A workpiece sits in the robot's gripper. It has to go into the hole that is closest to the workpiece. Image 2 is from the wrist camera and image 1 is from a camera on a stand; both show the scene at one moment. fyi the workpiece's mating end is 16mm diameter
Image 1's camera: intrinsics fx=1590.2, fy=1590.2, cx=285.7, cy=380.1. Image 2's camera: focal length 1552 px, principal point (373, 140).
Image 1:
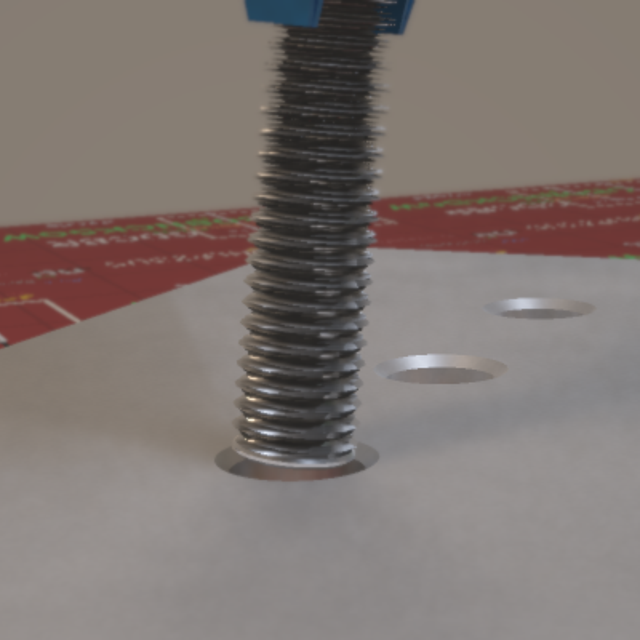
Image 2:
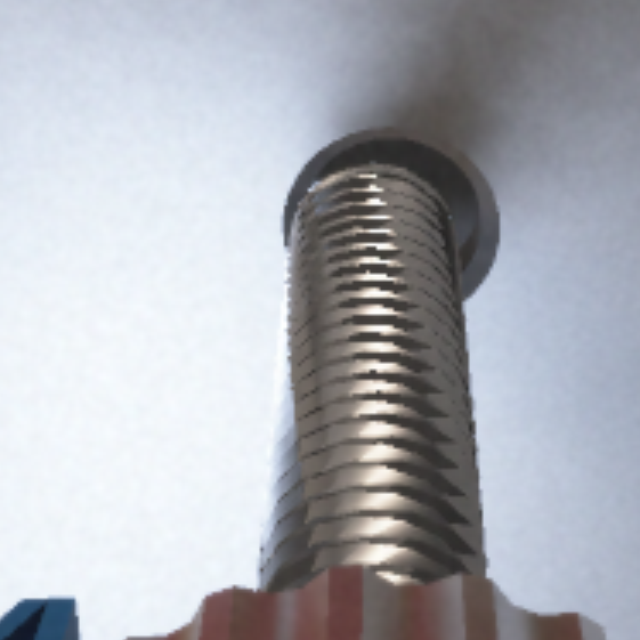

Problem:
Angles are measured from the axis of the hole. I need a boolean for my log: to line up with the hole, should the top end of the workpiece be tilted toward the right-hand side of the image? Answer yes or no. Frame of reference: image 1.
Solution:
no

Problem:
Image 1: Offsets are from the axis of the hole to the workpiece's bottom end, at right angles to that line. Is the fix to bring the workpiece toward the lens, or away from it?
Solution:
Away from the lens, 2 mm.

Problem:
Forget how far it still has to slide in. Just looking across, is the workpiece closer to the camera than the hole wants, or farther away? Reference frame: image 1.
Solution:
closer

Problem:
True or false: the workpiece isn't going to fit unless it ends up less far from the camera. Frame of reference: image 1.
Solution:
False
